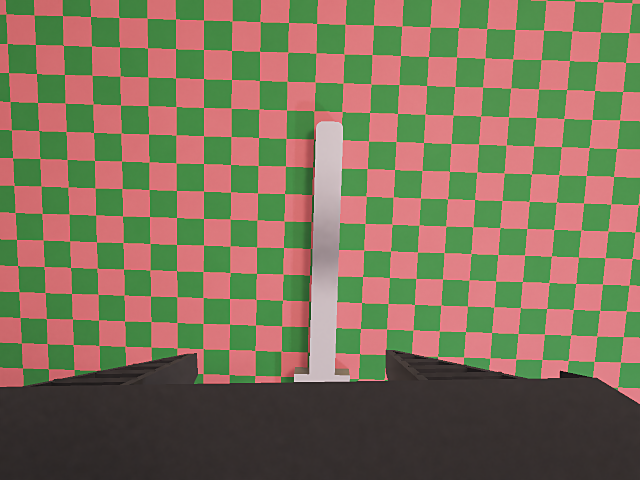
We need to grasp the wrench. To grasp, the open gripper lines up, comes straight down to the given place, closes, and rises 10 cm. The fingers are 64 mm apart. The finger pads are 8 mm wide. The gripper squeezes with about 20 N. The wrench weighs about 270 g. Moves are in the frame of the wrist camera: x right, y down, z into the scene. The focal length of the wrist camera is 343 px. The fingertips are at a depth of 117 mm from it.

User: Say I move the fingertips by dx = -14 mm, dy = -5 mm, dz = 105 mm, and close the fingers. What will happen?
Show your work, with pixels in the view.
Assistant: Open fingertips: (233, 298) and (332, 296)
Their height above the table: 3 mm
Way in: a finger hits the wrench at (332, 304).
Answer: A finger hits the wrench on the way in.

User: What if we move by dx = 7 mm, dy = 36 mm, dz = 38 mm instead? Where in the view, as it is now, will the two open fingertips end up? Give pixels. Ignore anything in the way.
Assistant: (243, 412) and (384, 410)
